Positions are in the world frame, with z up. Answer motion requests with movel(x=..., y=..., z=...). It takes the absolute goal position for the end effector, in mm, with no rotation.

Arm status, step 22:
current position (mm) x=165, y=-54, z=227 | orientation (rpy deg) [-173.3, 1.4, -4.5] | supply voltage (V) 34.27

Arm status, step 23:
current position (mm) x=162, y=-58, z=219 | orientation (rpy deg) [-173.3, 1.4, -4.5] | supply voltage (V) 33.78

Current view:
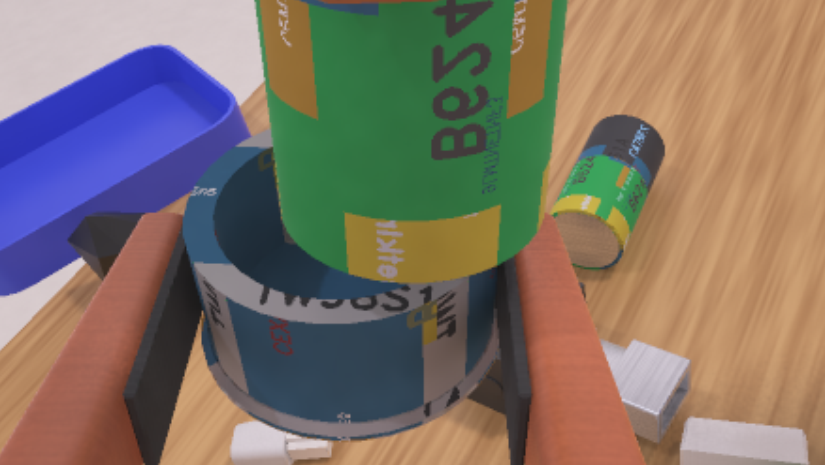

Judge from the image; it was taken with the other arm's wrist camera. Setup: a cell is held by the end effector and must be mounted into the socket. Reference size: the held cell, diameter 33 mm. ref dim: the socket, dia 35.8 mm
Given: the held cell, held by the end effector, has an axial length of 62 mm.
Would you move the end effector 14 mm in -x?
movel(x=148, y=-58, z=219)
